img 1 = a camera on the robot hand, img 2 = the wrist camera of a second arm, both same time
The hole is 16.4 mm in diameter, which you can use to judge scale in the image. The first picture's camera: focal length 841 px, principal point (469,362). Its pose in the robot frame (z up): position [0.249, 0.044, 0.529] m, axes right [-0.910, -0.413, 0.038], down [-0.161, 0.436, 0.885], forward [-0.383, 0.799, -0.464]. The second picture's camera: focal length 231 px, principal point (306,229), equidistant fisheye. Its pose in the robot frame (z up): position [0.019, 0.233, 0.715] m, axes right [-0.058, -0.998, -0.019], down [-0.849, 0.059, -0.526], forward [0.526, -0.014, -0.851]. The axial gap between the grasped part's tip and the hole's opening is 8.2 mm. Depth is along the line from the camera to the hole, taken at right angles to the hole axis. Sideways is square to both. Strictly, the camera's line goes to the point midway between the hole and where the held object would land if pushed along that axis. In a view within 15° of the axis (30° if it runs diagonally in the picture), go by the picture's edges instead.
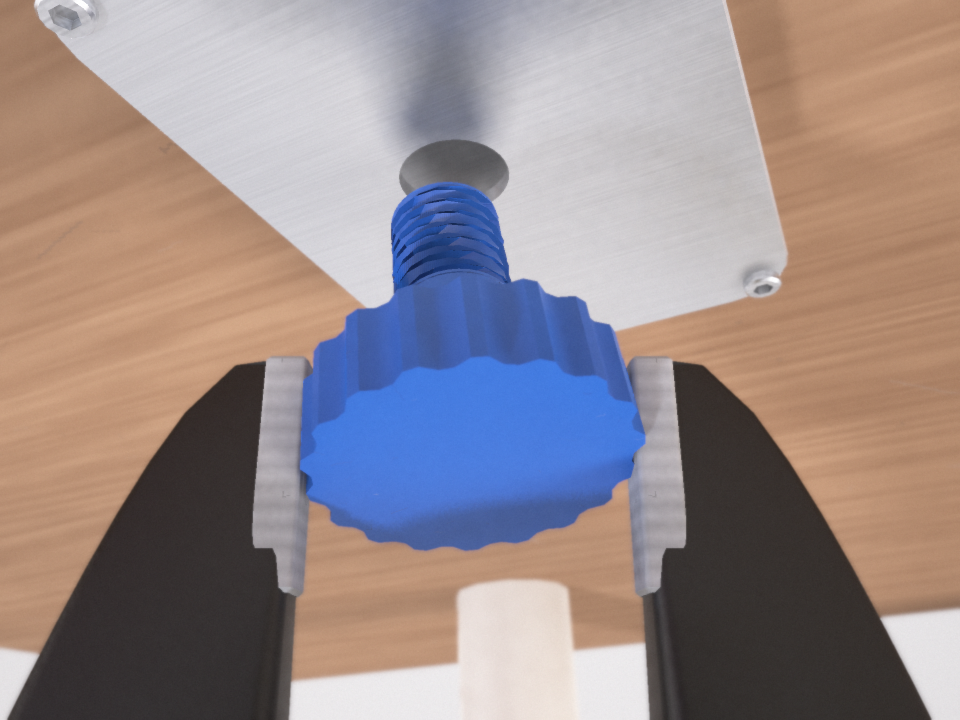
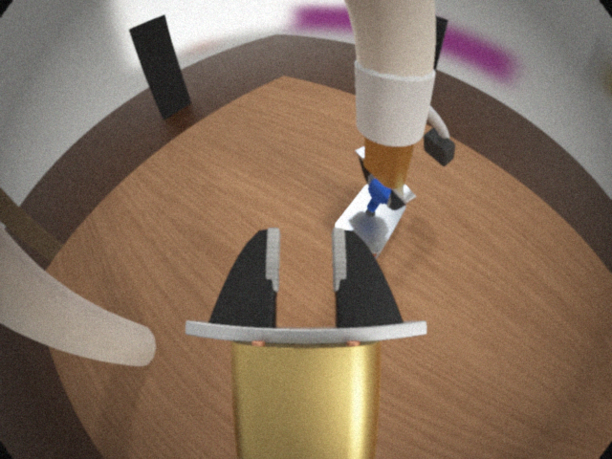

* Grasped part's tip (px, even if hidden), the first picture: (444,223)
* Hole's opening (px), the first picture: (454,178)
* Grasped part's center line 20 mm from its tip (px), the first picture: (457,325)
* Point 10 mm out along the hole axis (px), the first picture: (456,232)
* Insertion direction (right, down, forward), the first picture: [-0.04, -0.89, 0.46]
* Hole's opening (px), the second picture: (370,212)
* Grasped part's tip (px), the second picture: (371,208)
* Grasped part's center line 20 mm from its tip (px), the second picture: (376,199)
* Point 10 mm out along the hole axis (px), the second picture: (372,208)
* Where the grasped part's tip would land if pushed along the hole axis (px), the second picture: (369,211)
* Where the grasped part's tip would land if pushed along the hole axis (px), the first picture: (443,178)

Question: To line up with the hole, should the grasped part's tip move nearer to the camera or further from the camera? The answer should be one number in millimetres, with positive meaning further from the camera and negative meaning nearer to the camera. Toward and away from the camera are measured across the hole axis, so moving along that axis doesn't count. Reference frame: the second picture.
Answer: -1.0

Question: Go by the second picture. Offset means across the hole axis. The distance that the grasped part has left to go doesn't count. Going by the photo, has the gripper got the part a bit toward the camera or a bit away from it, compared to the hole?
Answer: A bit away from the camera, 1.0 mm.

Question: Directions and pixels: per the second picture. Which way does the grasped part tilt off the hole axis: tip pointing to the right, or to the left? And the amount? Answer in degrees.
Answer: Left, 10.5°

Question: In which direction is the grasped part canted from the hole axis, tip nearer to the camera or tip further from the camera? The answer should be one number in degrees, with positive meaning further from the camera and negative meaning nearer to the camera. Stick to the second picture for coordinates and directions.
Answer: -7.7

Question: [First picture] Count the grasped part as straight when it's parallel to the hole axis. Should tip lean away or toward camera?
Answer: toward

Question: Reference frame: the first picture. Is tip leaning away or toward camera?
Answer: away
